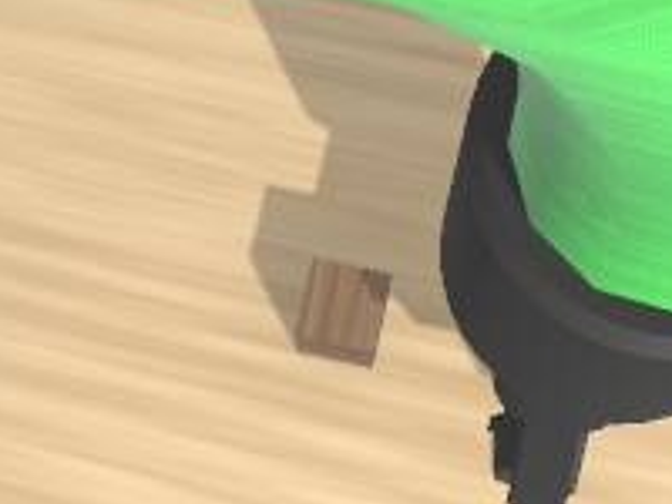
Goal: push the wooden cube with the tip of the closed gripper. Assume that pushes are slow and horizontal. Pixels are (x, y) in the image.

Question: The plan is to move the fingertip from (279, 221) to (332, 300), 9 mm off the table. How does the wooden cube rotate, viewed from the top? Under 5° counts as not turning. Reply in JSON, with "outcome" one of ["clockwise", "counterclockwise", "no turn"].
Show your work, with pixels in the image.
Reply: In the image, it goes mostly down.
The center of mass is at (343, 314).
The push's line passes through the center of mass.
Pushing down, through the center of mass, slides it with almost no turn.
Answer: {"outcome": "no turn"}
